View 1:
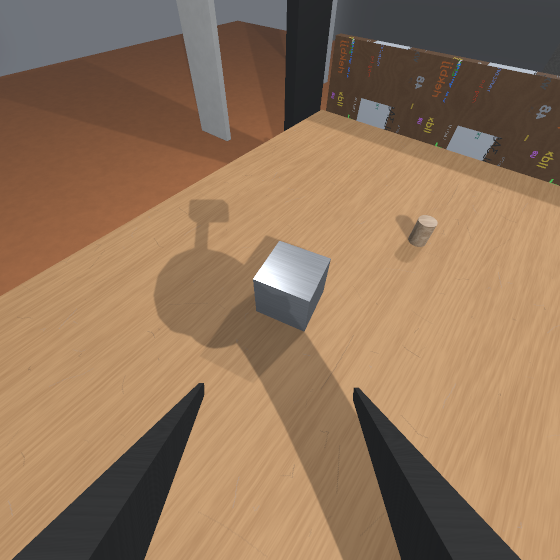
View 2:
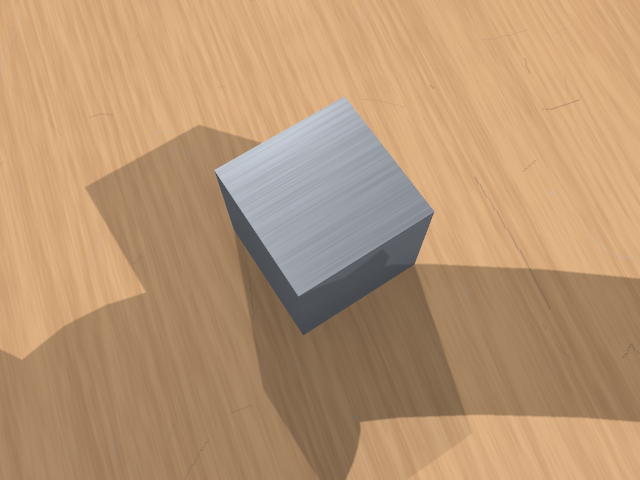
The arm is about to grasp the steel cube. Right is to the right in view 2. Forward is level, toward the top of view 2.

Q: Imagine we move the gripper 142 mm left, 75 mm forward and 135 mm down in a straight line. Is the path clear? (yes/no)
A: no
